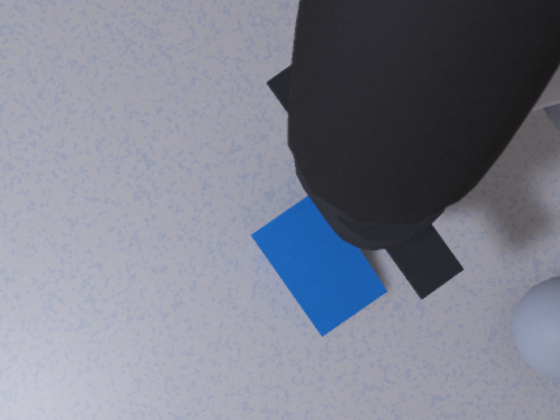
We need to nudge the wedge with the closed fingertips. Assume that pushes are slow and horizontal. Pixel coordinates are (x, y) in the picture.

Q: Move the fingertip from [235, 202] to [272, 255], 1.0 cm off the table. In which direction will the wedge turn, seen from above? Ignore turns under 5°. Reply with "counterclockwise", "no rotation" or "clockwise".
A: counterclockwise
